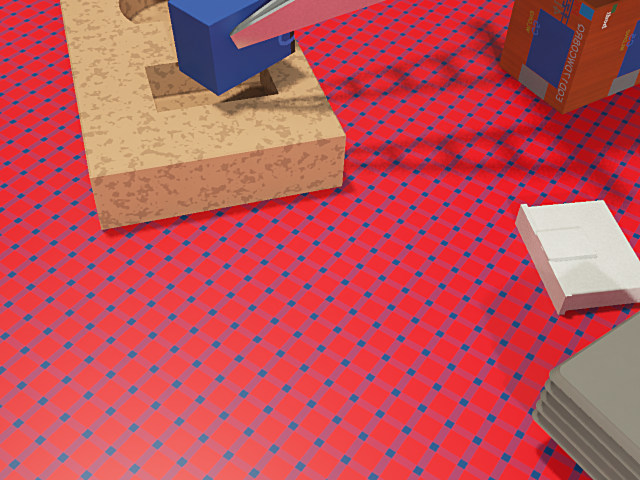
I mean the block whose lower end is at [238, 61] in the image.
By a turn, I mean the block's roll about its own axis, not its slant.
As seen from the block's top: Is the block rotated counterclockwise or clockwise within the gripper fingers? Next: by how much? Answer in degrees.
28° counterclockwise
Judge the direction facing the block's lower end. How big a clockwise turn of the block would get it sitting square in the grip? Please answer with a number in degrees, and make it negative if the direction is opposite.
-28
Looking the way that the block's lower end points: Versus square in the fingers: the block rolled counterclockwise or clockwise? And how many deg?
28° counterclockwise
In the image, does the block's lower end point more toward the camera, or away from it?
away
